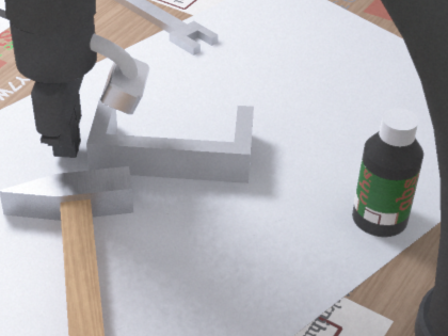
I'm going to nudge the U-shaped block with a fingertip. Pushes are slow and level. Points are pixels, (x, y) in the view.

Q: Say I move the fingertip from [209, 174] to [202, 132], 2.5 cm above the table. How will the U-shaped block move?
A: It slides, and turns counterclockwise by about 30° (seen from above).
